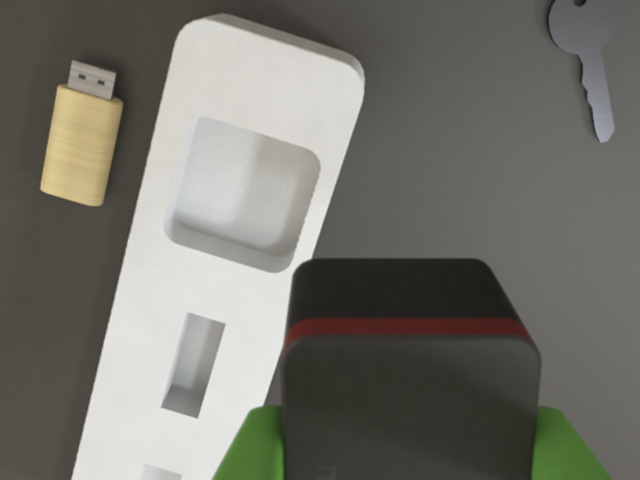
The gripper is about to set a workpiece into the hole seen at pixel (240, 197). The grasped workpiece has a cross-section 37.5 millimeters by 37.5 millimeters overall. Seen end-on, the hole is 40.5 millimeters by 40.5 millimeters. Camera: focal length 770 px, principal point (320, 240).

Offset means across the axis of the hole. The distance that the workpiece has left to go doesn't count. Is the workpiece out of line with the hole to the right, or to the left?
right
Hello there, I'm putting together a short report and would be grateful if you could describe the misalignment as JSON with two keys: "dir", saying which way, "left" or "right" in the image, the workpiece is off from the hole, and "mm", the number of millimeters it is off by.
{"dir": "right", "mm": 42}
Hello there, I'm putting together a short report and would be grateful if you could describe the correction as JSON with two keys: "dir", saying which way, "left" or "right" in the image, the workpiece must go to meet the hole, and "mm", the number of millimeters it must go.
{"dir": "left", "mm": 42}
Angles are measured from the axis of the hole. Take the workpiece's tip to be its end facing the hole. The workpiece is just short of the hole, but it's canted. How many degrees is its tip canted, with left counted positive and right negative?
+2°
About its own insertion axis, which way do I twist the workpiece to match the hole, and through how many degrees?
Clockwise, through 18 degrees.
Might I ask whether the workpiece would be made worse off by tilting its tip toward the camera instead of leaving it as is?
No
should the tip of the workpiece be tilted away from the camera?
no
